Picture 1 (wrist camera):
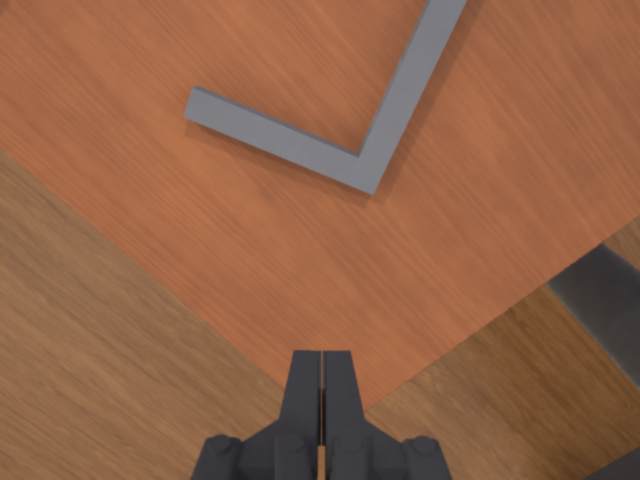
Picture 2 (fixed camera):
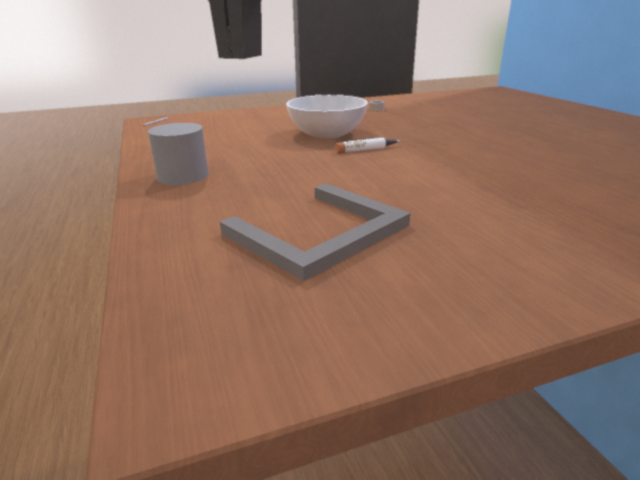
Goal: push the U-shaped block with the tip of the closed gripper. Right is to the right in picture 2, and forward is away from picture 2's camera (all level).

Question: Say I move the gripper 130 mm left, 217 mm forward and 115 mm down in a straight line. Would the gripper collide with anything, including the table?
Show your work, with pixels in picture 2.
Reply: Path of the gripper's tip: (240, 57) to (163, 150)
Height above the table: 145 mm to 31 mm
After 233 mm, a finger hits the cylinder at (169, 135).
Answer: Yes
